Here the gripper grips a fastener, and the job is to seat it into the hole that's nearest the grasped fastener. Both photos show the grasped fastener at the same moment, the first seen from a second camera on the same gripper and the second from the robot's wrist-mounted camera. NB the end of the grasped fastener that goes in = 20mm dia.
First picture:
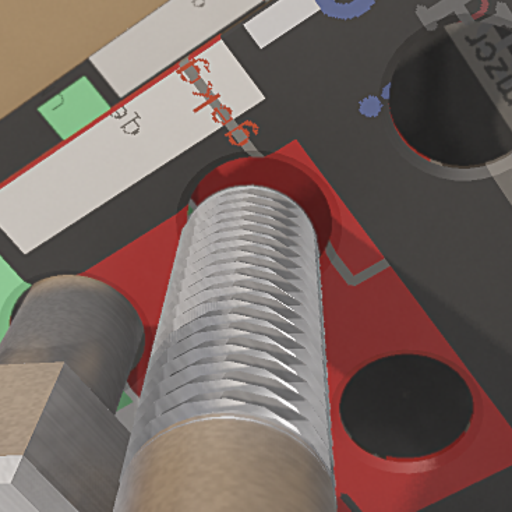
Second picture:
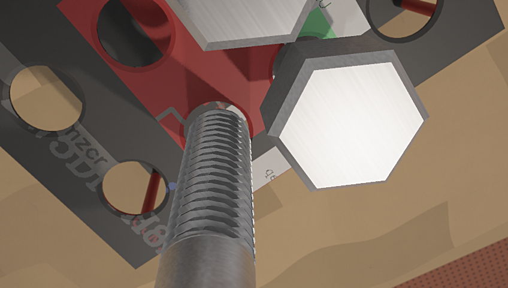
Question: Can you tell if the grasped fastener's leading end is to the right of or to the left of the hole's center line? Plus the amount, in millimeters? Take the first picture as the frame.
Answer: left, 0.8 mm
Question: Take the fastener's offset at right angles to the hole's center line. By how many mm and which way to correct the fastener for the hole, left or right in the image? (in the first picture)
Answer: 0.8 mm right
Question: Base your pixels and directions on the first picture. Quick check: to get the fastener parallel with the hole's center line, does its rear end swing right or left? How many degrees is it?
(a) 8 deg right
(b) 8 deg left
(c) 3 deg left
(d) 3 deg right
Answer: c
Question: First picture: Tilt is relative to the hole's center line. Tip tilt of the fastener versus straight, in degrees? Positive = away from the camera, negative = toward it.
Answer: +6°
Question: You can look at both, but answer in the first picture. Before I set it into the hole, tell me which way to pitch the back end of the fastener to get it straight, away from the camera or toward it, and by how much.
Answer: Away from the camera by 6°
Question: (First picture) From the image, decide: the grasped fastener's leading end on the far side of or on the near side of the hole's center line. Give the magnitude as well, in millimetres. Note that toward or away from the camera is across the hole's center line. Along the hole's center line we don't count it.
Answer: far side, 1.2 mm
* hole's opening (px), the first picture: (258, 226)
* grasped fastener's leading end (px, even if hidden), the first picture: (249, 246)
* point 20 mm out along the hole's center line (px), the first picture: (245, 299)
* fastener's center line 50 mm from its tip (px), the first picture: (231, 457)
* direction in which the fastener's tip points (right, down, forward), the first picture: [-0.02, -0.34, 0.94]
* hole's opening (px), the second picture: (216, 133)
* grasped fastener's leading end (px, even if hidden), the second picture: (219, 135)
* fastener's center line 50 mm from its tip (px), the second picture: (209, 244)
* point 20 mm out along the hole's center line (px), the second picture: (217, 160)
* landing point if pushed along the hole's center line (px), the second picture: (219, 130)
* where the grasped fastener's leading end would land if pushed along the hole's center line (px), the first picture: (252, 232)
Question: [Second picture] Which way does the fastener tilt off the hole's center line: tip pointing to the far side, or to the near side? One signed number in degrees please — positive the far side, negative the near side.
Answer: -5
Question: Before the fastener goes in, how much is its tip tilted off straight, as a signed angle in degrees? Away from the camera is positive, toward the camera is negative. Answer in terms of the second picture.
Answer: -5°
